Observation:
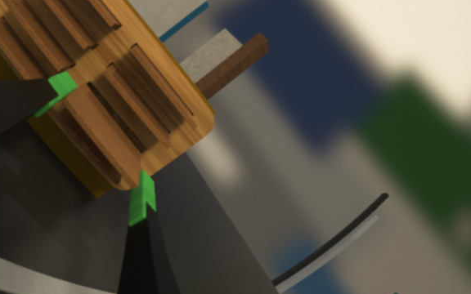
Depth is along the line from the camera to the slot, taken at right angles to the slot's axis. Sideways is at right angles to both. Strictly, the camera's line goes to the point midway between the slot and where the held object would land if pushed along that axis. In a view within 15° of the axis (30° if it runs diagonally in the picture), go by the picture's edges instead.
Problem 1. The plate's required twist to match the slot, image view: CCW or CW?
CCW
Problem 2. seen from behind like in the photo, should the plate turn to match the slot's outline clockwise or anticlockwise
anticlockwise
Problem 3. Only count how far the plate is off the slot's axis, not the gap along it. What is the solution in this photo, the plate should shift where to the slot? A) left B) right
B
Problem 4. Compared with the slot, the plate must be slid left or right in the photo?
Right
